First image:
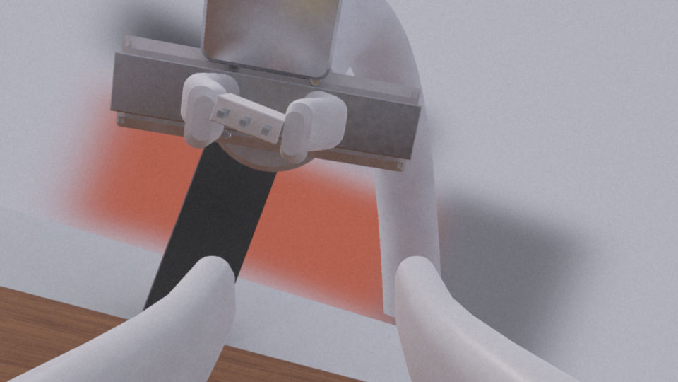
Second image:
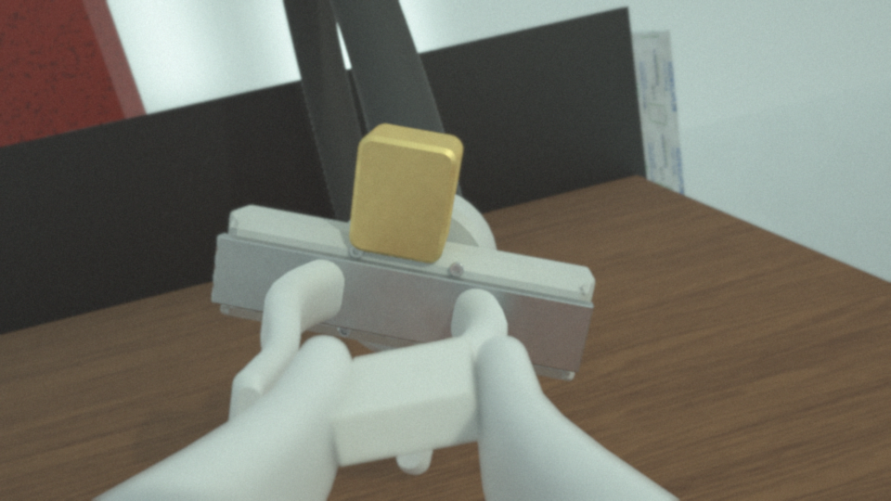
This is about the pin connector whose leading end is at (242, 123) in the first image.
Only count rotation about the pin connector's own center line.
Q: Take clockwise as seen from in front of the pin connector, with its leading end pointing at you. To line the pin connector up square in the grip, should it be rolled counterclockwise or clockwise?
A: counterclockwise
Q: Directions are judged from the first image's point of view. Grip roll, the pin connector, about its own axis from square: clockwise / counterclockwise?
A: clockwise
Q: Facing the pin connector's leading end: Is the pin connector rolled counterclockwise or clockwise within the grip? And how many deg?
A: 12° clockwise
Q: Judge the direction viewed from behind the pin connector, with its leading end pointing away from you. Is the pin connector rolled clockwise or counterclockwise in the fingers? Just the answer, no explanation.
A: counterclockwise
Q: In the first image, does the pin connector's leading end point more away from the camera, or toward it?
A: toward
